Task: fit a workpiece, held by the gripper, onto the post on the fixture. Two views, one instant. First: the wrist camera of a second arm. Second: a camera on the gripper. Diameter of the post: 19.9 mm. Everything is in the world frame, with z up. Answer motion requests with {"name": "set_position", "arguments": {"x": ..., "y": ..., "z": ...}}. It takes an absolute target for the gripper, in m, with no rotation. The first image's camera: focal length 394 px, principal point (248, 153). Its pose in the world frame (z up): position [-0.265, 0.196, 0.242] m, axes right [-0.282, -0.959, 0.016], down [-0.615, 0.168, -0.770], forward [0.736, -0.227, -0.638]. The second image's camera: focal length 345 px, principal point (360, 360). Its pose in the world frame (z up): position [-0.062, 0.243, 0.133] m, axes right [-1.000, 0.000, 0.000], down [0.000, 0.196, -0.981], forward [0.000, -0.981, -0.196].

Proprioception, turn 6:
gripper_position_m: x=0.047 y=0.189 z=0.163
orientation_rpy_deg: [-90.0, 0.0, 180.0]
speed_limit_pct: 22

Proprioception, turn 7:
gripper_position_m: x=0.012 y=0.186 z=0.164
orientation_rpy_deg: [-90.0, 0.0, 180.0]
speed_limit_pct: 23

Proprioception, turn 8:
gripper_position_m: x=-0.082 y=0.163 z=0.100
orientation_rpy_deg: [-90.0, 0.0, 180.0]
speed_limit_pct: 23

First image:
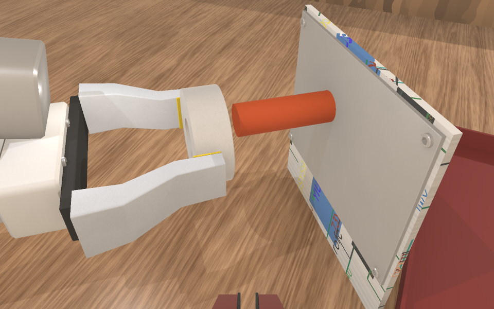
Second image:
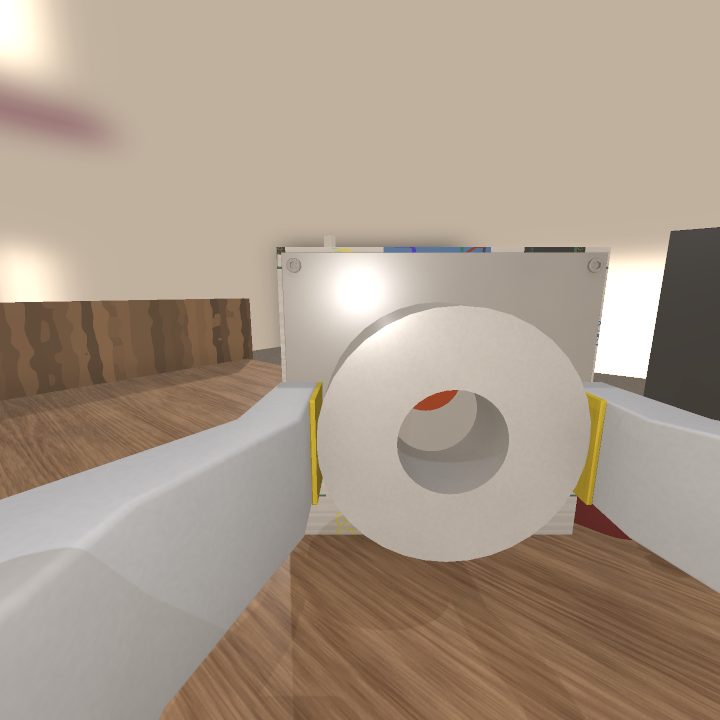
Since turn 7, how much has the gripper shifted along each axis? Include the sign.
x=-0.094 y=-0.023 z=-0.064
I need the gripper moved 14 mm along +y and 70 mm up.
{"name": "set_position", "arguments": {"x": -0.082, "y": 0.177, "z": 0.170}}
